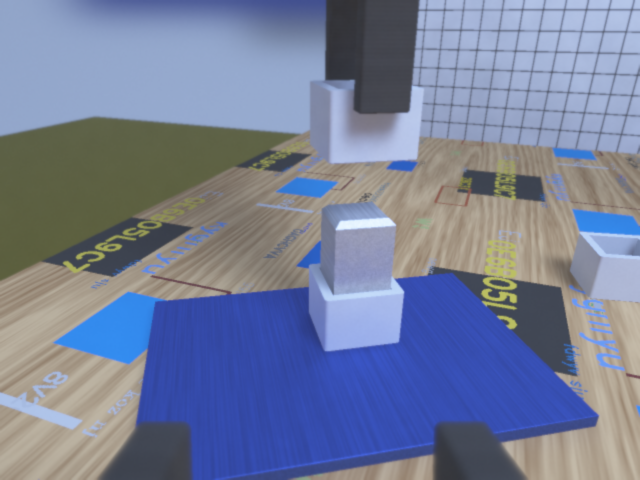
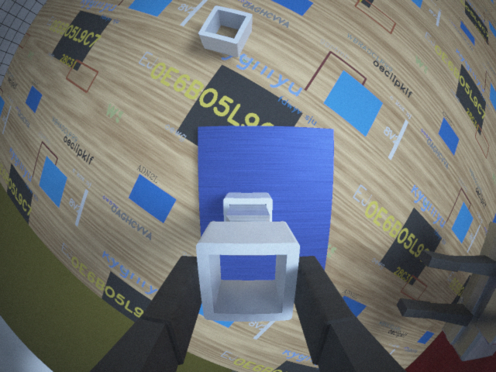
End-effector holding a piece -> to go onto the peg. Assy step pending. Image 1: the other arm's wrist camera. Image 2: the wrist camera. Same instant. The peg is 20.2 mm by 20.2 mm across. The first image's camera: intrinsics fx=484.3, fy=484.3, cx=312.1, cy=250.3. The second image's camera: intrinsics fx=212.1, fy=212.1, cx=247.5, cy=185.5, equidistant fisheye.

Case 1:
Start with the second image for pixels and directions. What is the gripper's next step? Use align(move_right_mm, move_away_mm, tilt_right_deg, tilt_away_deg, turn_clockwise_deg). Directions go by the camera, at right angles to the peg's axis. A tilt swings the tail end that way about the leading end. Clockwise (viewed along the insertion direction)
align(0.0, -0.1, 0, 0, 0)
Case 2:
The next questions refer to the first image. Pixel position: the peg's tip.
x=357, y=211
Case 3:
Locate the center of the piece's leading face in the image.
x=360, y=151
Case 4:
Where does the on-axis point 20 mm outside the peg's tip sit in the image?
x=360, y=152
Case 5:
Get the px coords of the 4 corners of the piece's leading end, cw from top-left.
x=309, y=143, x=386, y=140, x=418, y=160, x=328, y=164
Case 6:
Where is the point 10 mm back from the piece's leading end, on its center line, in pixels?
x=361, y=119
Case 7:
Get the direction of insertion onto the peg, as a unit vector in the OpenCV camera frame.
[-0.01, 0.91, 0.42]
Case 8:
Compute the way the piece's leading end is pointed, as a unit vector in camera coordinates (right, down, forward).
[-0.01, 0.91, 0.42]
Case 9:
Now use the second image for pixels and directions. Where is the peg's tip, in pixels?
x=247, y=237
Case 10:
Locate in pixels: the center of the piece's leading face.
x=248, y=256
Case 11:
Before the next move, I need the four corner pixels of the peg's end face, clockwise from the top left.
x=230, y=220, x=265, y=220, x=265, y=253, x=230, y=253
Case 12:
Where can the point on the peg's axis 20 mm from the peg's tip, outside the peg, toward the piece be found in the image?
x=248, y=256
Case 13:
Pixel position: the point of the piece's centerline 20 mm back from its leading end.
x=248, y=286
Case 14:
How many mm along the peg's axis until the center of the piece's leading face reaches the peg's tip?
20.2 mm
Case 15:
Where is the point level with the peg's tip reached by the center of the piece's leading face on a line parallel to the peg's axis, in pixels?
x=247, y=237
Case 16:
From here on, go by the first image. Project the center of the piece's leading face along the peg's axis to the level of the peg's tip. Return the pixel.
x=357, y=211
